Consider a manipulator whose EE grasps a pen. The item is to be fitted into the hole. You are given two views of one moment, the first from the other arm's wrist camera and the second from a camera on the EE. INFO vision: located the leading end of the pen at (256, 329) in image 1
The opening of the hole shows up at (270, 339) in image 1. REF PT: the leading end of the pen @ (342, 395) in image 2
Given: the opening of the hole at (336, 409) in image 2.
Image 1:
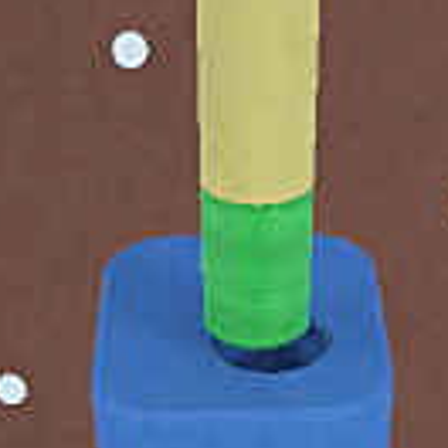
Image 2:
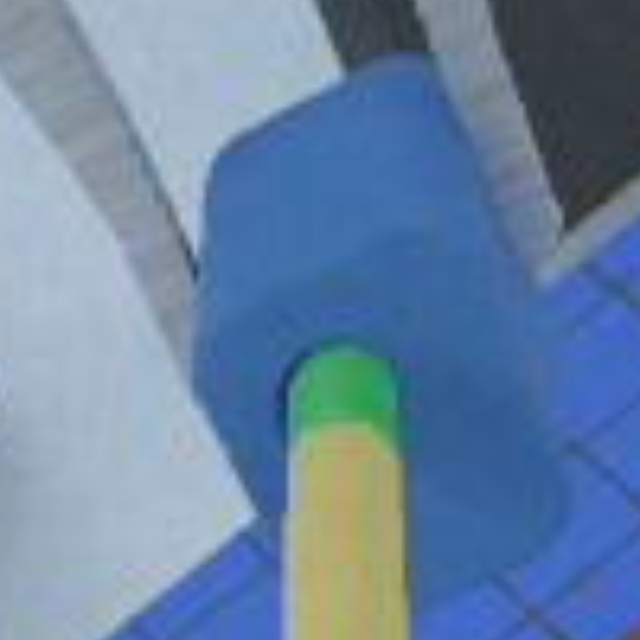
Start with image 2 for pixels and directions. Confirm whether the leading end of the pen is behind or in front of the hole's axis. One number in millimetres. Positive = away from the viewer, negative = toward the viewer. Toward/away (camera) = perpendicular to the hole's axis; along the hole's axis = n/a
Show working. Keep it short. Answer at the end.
Image 2: leading end at (342, 395), hole at (336, 409)
Image 1: leading end at (256, 329), hole at (270, 339)
Let g be the gap along the axis, d the offset away from image 2's camera, and s the offset to the right in image 2
s ≈ 0.5 mm
In image 2 it looks -1.0 mm out along the axis: 0.41 g + 0.91 d = -1.0
In image 1 it looks 0.9 mm out along the axis: 0.85 g + 0.49 d + 0.21 s = 0.9
Solving: g = 2.1 mm, d = -2.1 mm
So: -2.1

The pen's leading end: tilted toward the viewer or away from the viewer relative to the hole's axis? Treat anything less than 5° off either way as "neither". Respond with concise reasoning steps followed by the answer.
Leading end at (342, 395)
30 mm back along its center line: (344, 584)
If it were straight, that would be at (345, 571)
The difference has a component of 13.6 px away from the viewer
At about 12.32 px/mm, that's 13.6 / 12.32 = 1.1 mm
Its tail end leans asin(1.1 / 30) = 2° that way, so its leading end points toward the viewer
So: neither
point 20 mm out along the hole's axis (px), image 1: (269, 126)
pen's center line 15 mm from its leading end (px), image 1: (257, 167)
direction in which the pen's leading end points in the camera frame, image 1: [0.00, 0.77, 0.64]
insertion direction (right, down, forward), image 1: [0.01, 0.75, 0.66]
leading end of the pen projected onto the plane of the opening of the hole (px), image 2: (342, 384)
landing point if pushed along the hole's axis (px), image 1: (256, 349)

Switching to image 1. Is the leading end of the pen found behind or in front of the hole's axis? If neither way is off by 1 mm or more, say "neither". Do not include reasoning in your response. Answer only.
in front

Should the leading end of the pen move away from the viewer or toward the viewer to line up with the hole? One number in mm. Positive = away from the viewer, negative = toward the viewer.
1.7

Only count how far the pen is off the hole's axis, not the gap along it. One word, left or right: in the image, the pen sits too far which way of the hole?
left

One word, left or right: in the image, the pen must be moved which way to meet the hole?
right
